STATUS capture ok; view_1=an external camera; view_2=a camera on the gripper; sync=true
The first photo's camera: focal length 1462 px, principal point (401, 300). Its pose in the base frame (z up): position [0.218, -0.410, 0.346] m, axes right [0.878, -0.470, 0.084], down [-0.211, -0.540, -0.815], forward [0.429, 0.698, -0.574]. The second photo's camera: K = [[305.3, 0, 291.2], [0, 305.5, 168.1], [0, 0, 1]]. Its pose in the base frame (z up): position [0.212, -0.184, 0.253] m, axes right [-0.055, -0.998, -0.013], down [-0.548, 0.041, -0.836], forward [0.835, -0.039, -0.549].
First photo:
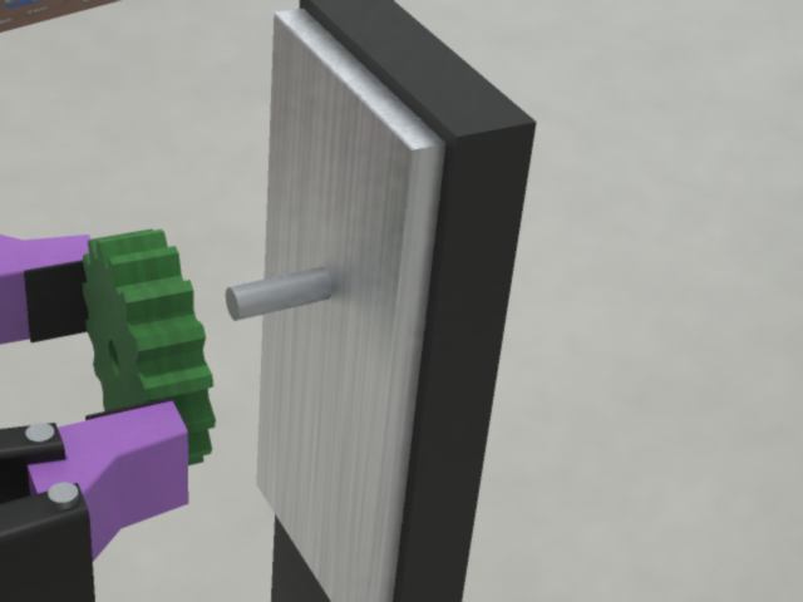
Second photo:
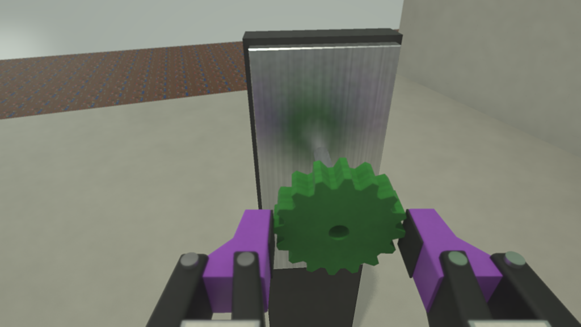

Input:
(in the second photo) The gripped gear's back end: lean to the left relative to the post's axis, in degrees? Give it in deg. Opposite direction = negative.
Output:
4
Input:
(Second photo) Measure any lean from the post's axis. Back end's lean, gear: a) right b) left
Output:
b
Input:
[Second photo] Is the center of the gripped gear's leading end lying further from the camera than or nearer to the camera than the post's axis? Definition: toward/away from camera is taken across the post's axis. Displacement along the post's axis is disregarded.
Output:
further
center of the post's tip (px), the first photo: (232, 304)
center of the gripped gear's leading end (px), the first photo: (176, 345)
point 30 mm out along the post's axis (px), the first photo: (77, 339)
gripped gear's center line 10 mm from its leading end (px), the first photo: (124, 356)
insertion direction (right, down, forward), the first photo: [0.88, -0.21, 0.43]
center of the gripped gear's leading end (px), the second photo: (335, 208)
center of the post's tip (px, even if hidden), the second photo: (327, 178)
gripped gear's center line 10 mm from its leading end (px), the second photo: (338, 228)
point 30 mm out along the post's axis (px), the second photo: (342, 234)
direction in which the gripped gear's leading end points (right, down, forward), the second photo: [0.01, -0.56, 0.83]
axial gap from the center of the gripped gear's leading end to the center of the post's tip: 12 mm
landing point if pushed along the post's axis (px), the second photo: (330, 190)
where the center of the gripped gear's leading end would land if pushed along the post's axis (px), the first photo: (234, 331)
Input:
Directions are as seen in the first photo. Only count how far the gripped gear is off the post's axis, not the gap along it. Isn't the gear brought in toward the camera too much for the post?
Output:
No
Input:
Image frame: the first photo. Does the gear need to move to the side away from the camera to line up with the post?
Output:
No
